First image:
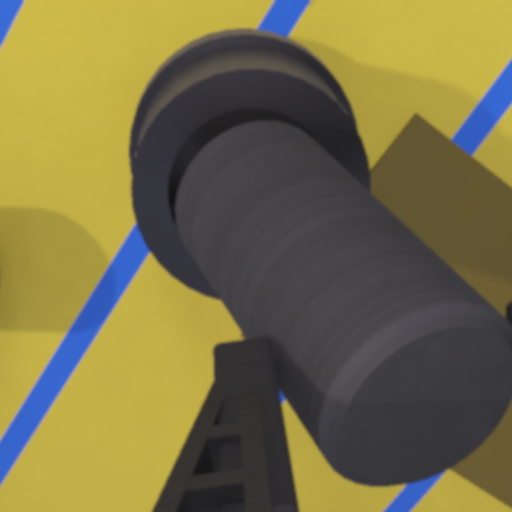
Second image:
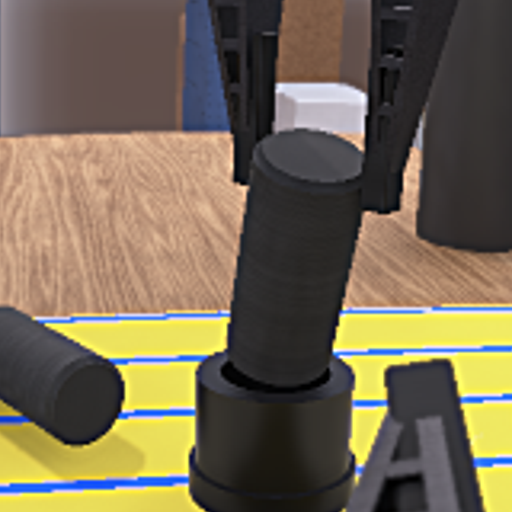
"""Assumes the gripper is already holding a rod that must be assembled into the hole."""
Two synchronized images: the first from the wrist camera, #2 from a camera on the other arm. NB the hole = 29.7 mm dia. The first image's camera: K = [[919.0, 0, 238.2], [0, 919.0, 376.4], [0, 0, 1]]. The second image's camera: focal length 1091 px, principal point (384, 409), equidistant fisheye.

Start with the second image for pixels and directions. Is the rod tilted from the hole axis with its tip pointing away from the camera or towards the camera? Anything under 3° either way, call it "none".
away
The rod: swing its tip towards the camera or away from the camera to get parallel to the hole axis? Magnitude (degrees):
19° towards
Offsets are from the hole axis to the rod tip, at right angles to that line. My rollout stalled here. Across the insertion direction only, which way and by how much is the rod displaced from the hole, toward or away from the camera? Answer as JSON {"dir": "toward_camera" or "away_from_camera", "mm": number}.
{"dir": "away_from_camera", "mm": 0.9}
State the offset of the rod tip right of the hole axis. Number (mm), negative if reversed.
0.3
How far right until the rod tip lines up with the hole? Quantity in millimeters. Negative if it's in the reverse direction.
-0.3
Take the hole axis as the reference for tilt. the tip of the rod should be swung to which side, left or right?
right
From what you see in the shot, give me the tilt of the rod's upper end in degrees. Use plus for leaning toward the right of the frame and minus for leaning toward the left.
6°
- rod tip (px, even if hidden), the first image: (250, 195)
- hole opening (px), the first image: (251, 193)
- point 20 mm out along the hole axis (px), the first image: (258, 230)
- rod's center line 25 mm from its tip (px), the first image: (308, 265)
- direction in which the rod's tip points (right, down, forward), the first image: [-0.35, -0.57, 0.74]
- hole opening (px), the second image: (275, 371)
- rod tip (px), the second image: (277, 355)
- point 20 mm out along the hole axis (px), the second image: (278, 300)
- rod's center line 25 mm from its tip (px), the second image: (290, 280)
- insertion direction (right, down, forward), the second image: [-0.07, 0.91, 0.40]
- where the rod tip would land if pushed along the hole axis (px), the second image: (276, 370)
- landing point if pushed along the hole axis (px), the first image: (248, 188)
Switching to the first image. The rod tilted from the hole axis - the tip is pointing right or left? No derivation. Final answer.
left
